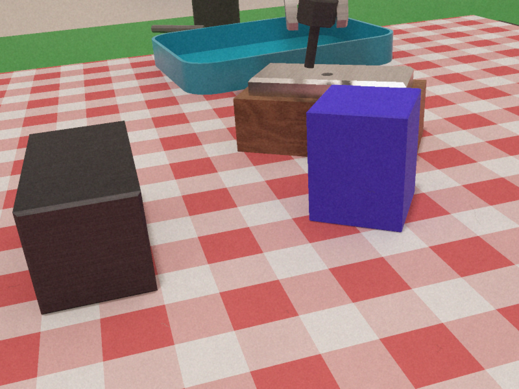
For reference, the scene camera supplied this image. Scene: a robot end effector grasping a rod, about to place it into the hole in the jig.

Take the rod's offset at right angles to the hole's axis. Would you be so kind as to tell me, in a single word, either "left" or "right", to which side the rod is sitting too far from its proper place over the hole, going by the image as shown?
left

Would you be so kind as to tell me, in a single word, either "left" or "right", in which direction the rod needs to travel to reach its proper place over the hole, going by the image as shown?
right

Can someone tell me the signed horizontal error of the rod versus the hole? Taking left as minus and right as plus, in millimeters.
-9 mm

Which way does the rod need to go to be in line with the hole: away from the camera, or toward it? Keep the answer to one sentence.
It needs to go away from the camera.

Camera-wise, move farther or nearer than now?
Farther

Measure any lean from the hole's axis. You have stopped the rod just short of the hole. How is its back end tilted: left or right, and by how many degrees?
Right, 10°
